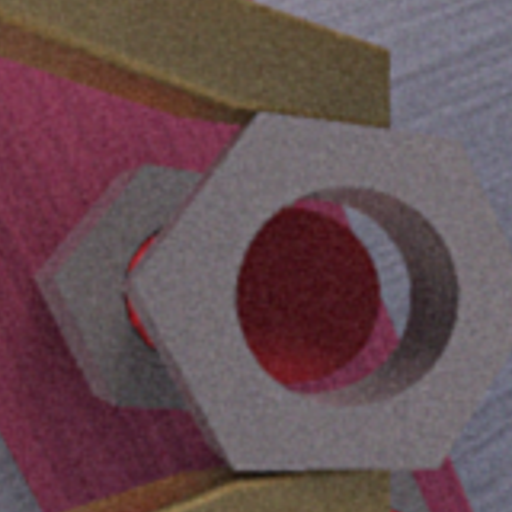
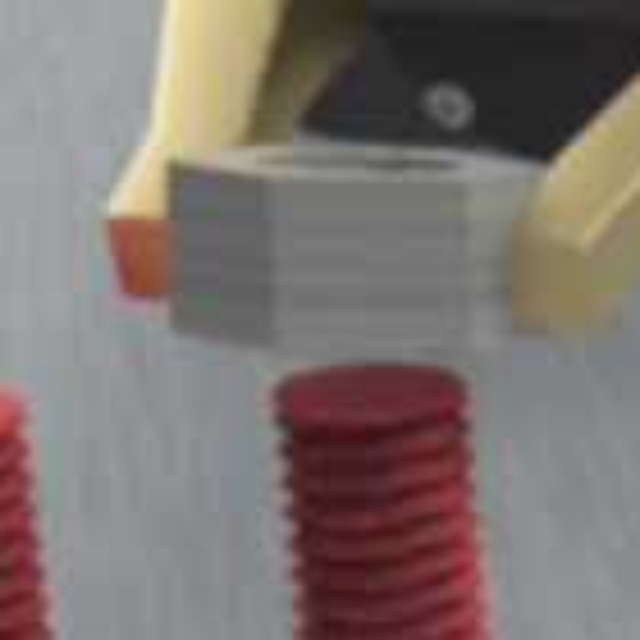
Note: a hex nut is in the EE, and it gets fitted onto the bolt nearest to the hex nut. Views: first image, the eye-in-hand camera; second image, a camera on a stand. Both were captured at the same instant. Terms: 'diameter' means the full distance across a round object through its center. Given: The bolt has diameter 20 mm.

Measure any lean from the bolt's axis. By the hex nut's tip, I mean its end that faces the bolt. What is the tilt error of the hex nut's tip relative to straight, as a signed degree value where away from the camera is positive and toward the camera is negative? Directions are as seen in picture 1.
+7°
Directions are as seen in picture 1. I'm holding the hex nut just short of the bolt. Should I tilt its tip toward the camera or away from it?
Toward the camera.
